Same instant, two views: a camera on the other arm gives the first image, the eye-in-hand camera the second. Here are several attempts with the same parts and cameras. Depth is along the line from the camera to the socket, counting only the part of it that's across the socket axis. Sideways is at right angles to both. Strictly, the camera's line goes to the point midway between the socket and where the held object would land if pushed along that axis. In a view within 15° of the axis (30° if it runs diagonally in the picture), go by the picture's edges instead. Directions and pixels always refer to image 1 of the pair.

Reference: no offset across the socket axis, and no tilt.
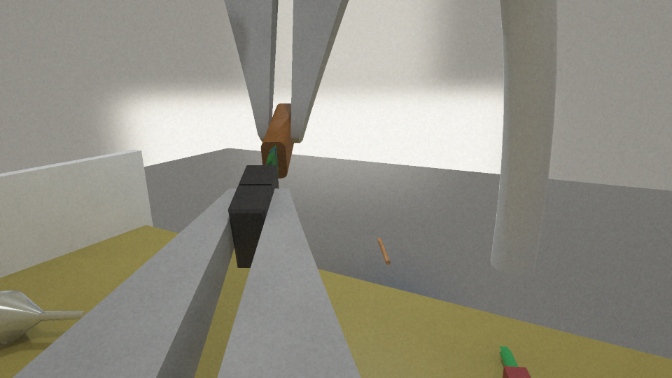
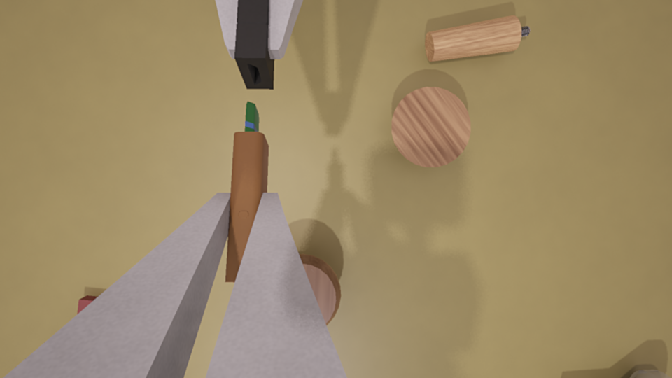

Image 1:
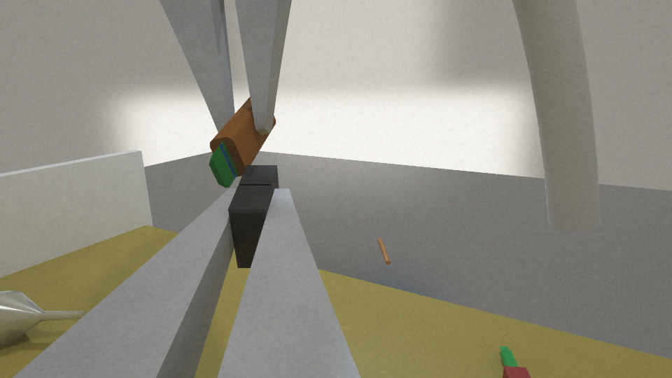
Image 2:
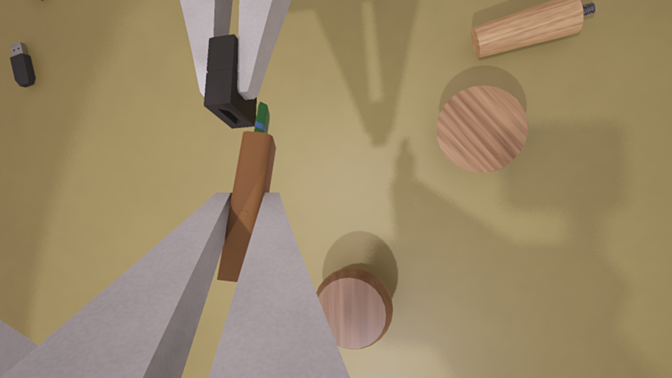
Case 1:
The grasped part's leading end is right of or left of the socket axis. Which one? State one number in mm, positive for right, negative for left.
-15.2
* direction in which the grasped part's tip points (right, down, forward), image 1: [-0.11, 0.53, -0.84]
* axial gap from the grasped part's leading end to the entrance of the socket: 1.5 mm

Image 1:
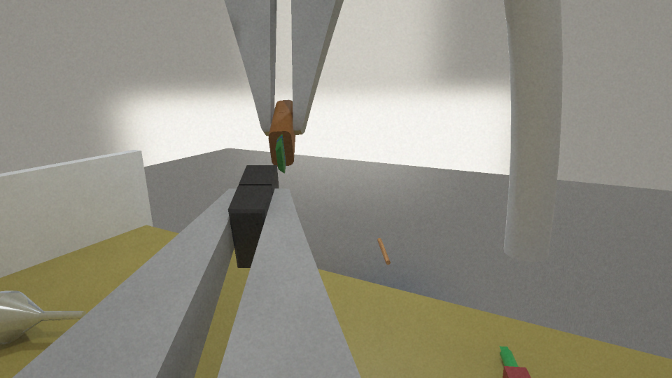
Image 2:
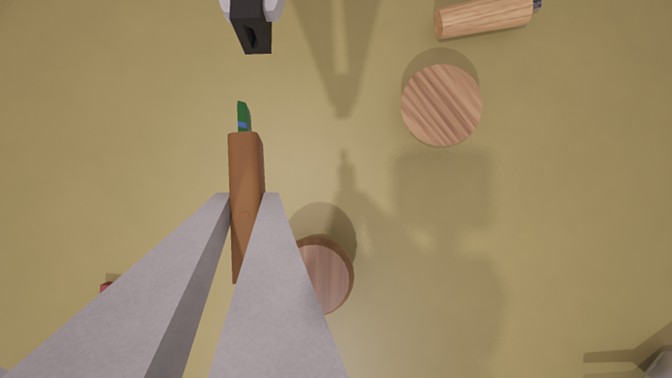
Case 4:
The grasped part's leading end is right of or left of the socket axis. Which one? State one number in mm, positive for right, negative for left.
1.8
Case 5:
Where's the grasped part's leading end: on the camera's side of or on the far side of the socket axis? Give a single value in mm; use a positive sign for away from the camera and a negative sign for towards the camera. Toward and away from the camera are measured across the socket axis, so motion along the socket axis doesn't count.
0.1
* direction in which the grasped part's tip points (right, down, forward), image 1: [0.06, 0.48, -0.88]
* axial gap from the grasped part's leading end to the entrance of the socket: 23.2 mm

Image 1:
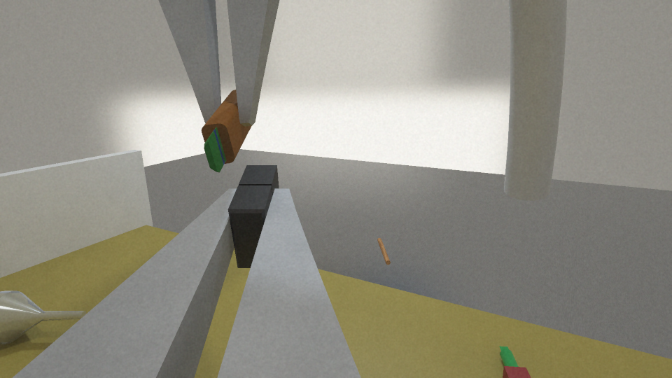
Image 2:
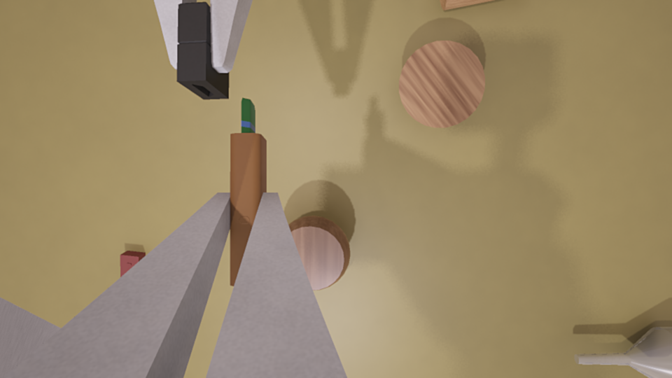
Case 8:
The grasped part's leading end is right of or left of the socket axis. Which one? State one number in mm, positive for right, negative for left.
-19.1
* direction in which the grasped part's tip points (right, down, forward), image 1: [0.00, 0.49, -0.87]
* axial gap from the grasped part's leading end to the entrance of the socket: 6.8 mm
